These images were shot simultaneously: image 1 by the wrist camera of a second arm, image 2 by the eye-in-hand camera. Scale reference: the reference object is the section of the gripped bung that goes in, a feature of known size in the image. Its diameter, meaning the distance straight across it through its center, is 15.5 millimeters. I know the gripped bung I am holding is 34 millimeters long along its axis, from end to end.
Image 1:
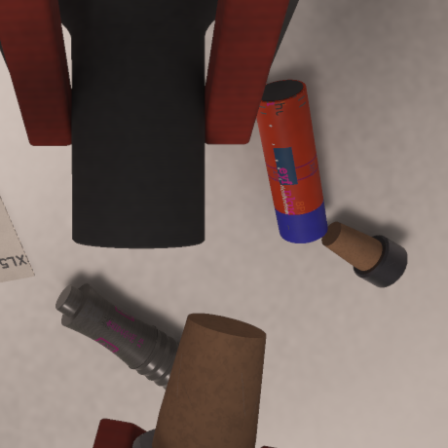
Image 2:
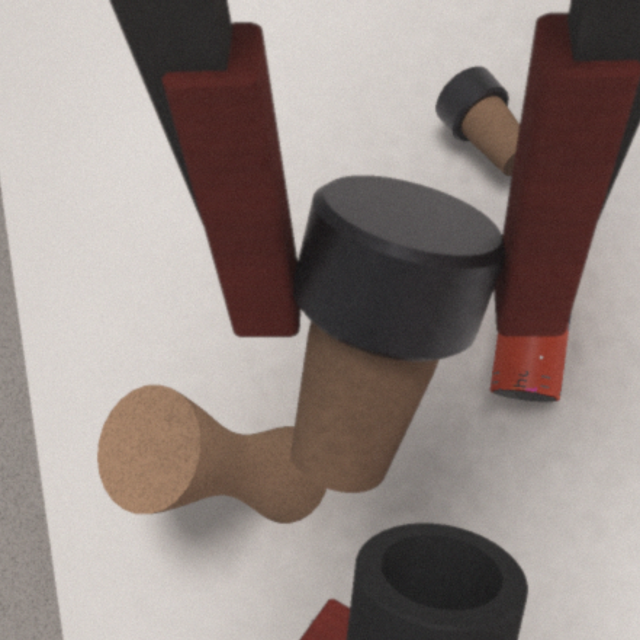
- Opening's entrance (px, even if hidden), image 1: x=138, y=241
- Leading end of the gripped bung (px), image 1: x=226, y=324
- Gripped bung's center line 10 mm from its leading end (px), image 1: x=214, y=386
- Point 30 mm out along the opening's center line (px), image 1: x=138, y=416
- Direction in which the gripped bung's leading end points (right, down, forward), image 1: [0.18, -0.98, -0.03]
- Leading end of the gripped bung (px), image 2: x=338, y=460
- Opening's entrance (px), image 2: x=441, y=570
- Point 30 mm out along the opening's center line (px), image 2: x=477, y=357
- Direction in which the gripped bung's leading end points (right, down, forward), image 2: [-0.23, 0.82, 0.53]
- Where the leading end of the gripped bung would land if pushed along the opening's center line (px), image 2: x=330, y=543
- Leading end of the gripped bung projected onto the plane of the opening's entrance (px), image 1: x=226, y=245

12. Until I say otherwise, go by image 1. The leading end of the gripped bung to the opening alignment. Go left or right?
Left

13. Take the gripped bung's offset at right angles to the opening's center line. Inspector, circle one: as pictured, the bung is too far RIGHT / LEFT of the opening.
Right

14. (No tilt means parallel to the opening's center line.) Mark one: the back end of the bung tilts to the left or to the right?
left

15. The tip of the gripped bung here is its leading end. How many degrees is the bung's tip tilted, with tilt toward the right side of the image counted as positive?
10.8°

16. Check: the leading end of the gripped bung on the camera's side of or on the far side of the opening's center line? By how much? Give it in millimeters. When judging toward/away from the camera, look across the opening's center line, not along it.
4.7 mm to the camera's side

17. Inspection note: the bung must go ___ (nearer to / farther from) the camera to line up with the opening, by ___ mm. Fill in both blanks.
Farther from, 4.7 mm

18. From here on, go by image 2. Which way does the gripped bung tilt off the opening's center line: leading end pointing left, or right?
Left

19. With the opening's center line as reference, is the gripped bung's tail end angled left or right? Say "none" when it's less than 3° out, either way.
Right
